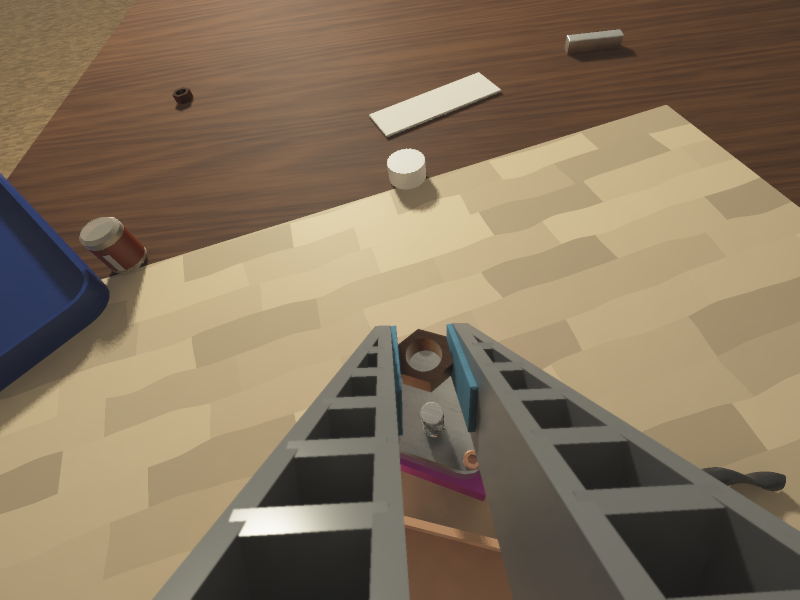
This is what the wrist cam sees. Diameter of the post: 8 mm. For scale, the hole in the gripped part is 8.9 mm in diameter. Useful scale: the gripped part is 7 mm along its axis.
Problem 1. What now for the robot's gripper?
It's lined up and straight, so slide it straight on.
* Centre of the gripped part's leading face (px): (425, 366)
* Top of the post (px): (431, 412)
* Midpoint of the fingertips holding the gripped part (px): (421, 342)
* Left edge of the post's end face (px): (420, 414)
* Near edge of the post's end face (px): (433, 424)
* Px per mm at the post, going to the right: 3.0
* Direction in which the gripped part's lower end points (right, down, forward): [0.10, 0.54, 0.84]
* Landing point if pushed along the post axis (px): (431, 412)
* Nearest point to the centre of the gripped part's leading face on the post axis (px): (425, 366)
